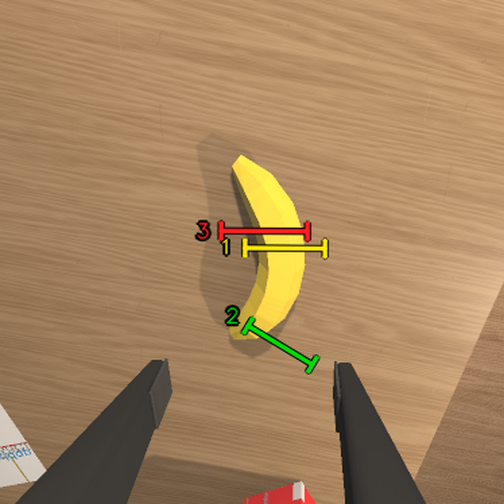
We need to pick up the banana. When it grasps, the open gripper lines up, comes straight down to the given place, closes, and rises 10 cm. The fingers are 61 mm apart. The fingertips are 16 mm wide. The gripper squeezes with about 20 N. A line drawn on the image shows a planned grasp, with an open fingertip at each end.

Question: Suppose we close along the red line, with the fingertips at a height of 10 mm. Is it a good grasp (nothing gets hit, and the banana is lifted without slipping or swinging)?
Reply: Yes
